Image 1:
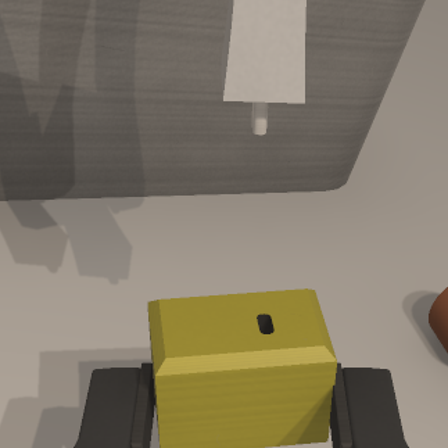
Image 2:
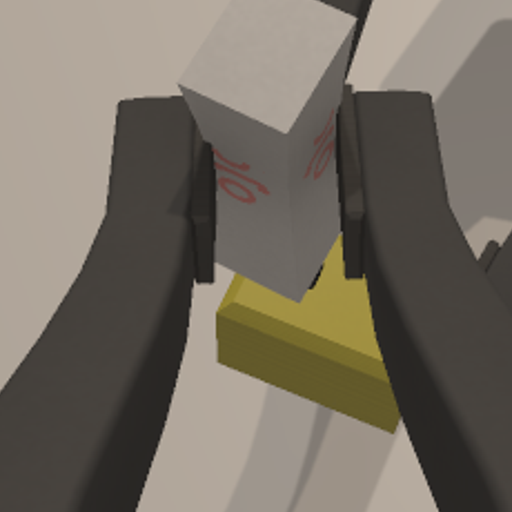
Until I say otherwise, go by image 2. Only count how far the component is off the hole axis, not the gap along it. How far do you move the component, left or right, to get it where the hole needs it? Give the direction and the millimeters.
3.3 mm right
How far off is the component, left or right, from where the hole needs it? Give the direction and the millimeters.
3.3 mm left
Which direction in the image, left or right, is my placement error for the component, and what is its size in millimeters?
Left, 3.3 mm
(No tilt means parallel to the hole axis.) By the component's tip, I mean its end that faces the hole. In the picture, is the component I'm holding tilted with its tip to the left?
No
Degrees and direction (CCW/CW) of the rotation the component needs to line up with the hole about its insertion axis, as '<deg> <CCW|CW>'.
6 CCW
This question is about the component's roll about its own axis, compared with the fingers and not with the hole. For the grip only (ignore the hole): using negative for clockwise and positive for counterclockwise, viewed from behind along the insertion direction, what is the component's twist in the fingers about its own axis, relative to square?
-30°
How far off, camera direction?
10.5 mm too close to the camera.
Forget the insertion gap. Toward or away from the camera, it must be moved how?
Away from the camera
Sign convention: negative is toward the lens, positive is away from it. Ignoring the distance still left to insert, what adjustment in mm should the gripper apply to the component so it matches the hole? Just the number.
10.5
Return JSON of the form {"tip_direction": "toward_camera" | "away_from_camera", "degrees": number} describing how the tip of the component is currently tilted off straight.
{"tip_direction": "away_from_camera", "degrees": 3}
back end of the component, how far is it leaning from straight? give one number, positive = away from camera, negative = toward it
-3°
